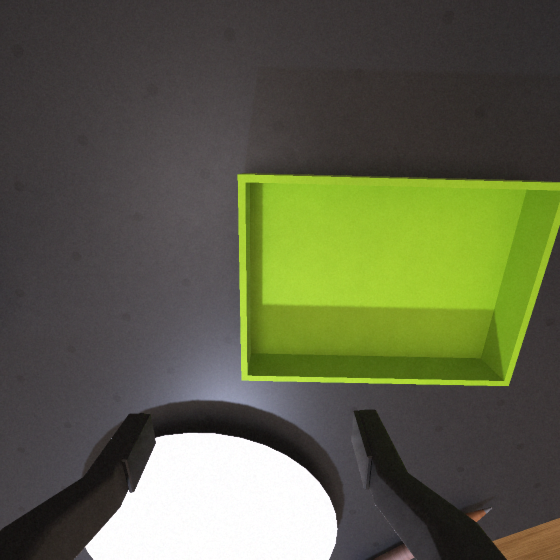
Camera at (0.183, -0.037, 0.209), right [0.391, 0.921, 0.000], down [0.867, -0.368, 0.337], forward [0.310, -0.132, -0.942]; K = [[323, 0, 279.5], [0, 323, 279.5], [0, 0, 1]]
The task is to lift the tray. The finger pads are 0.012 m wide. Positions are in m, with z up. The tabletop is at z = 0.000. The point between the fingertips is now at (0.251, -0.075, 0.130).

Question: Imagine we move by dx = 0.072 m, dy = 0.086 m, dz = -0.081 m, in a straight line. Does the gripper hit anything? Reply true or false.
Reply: false

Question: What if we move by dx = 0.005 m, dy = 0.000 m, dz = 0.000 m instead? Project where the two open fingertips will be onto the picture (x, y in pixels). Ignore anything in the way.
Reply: (161, 438) and (356, 435)

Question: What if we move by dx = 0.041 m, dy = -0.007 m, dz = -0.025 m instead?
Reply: (210, 457) and (355, 455)

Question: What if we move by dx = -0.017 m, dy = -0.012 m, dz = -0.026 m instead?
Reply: (129, 351) and (293, 348)

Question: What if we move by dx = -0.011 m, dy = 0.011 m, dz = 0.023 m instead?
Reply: (133, 458) and (402, 454)

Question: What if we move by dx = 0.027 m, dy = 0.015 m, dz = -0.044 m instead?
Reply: (247, 387) and (382, 385)

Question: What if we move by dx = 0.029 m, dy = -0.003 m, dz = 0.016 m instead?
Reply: (175, 544) and (386, 541)

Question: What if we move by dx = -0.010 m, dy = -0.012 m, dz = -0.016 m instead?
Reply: (126, 384) and (300, 381)

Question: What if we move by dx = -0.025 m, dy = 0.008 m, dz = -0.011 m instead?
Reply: (147, 336) and (342, 333)
